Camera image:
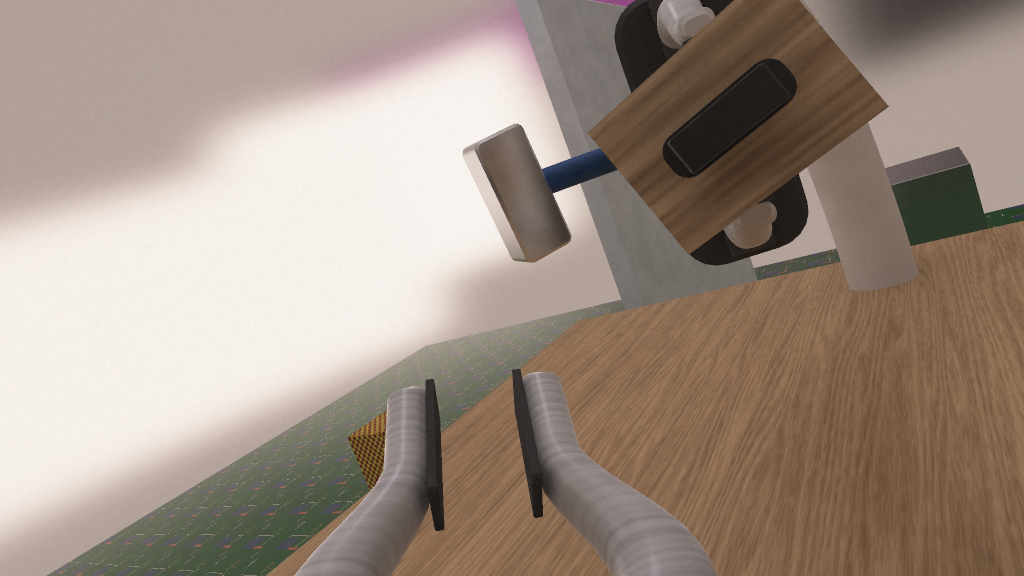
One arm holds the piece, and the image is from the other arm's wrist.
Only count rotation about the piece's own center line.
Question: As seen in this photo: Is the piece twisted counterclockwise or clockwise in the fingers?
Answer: counterclockwise
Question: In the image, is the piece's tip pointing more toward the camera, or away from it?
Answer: toward
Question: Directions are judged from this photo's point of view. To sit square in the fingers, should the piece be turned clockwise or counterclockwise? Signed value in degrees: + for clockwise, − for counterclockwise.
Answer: 20
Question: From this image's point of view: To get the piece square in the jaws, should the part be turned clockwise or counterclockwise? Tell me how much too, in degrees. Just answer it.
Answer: 20 degrees clockwise
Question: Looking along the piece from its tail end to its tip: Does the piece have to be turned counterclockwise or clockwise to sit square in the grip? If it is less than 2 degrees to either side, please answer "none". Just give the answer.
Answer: counterclockwise
